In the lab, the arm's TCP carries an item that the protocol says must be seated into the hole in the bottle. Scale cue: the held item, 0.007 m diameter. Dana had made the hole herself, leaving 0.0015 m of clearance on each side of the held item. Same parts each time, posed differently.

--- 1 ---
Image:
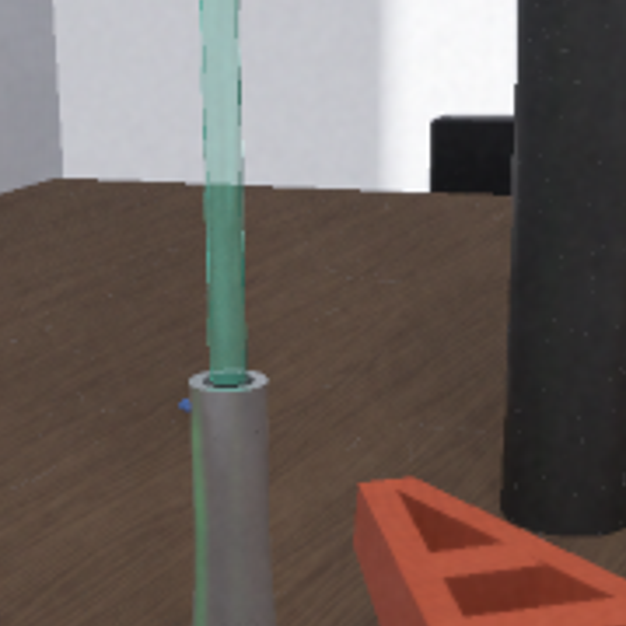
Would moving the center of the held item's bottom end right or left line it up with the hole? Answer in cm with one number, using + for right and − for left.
0.00

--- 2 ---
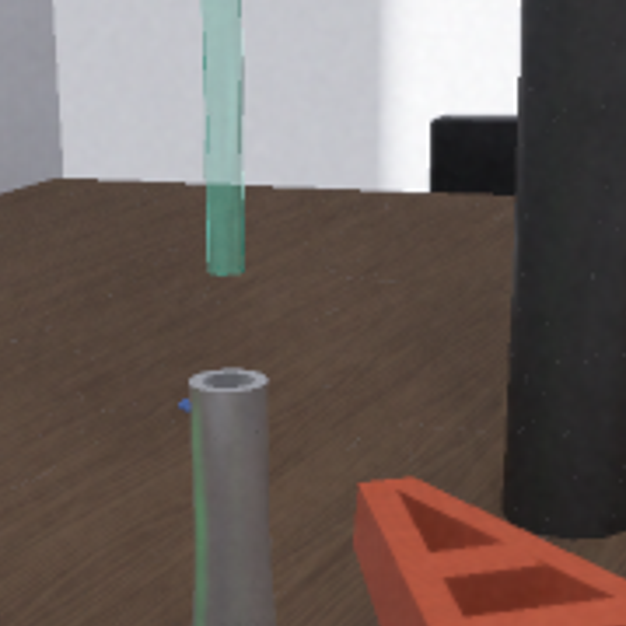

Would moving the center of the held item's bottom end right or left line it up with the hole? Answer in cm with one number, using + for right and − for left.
-0.01

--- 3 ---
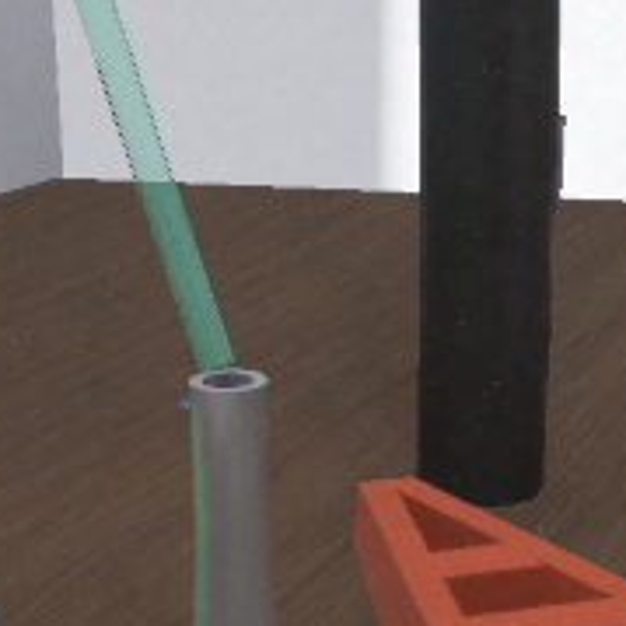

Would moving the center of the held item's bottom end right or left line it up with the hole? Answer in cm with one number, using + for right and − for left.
0.22

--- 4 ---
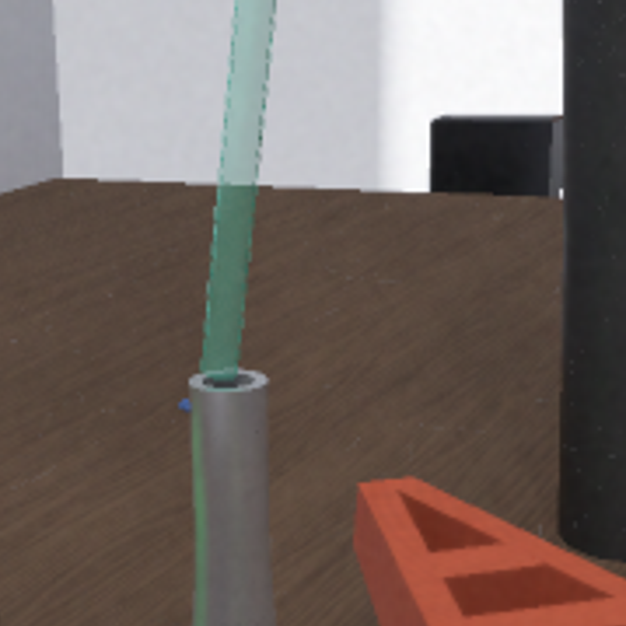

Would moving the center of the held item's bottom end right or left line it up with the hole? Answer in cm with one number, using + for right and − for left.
0.17

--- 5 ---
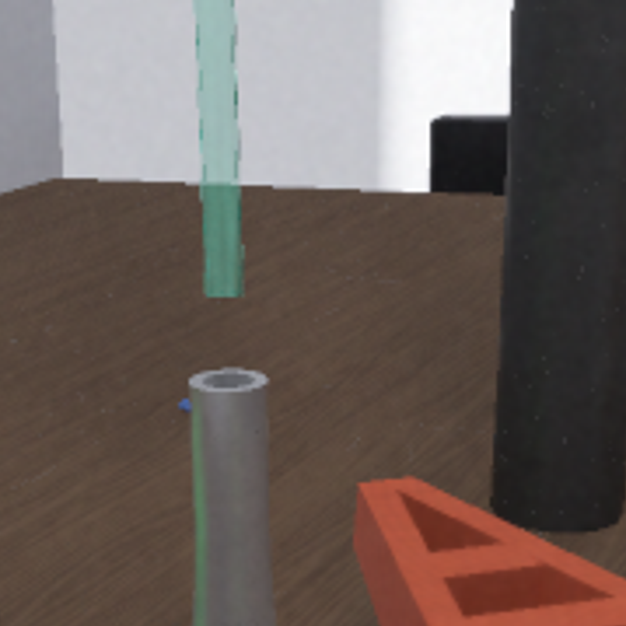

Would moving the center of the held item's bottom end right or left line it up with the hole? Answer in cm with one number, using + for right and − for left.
0.03

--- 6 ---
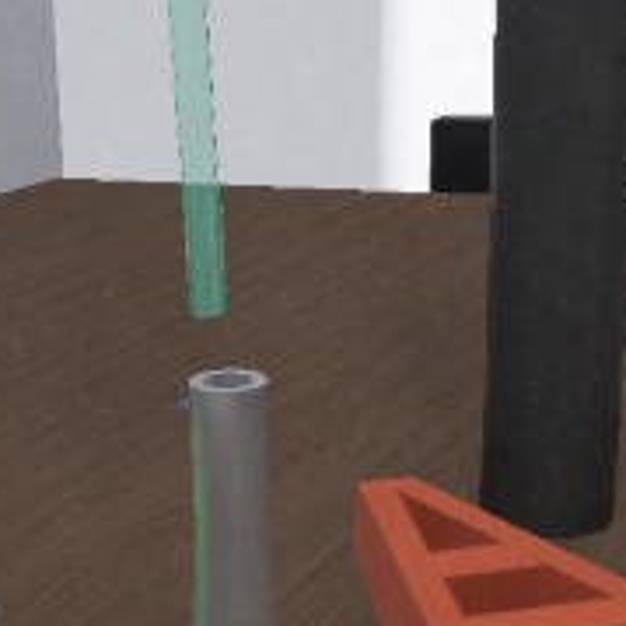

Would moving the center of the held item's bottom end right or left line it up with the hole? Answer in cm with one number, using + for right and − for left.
0.33

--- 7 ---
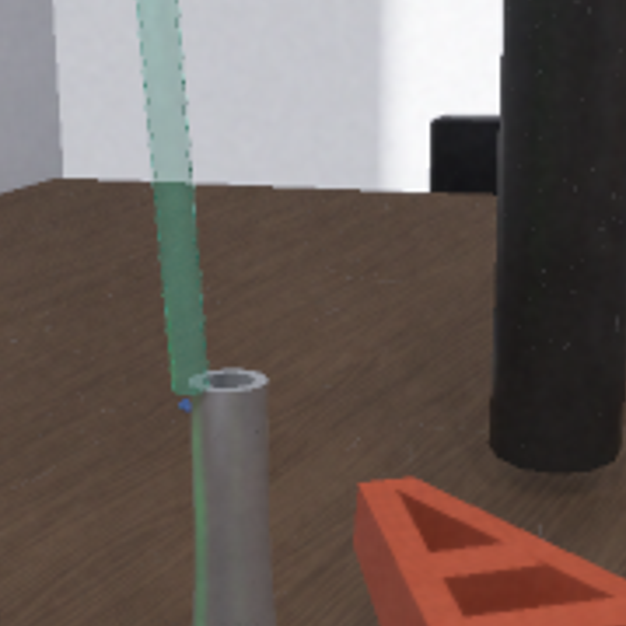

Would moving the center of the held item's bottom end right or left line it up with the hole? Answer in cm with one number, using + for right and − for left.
0.71

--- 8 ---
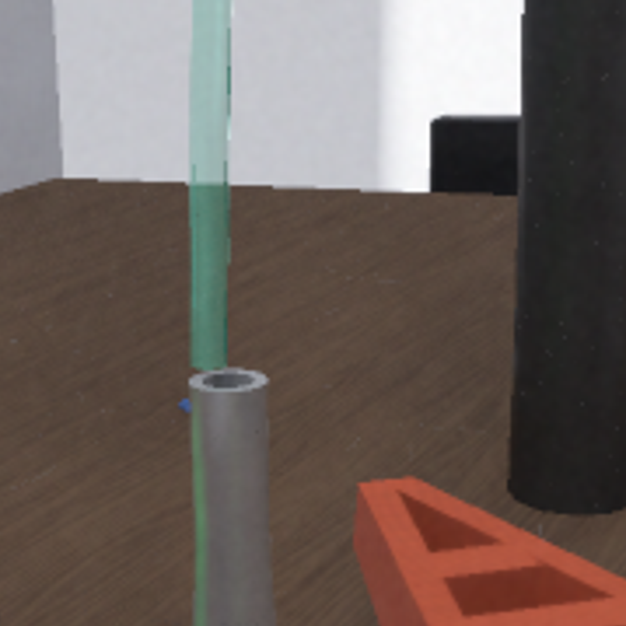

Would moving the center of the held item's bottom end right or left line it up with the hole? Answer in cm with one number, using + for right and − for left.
0.37
